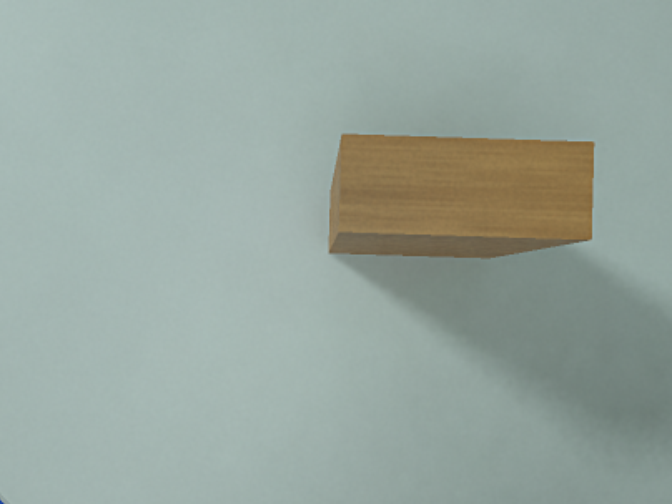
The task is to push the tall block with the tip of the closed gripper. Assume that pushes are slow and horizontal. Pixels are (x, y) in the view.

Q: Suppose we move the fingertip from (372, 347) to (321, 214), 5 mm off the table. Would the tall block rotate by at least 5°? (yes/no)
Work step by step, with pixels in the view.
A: In the view, it goes mostly up.
The center of mass is at (431, 209). Projected to the push's height, it's at (411, 223).
The push's line passes left of the center of mass.
Pushing up, left of the center of mass, turns it clockwise.
Answer: yes
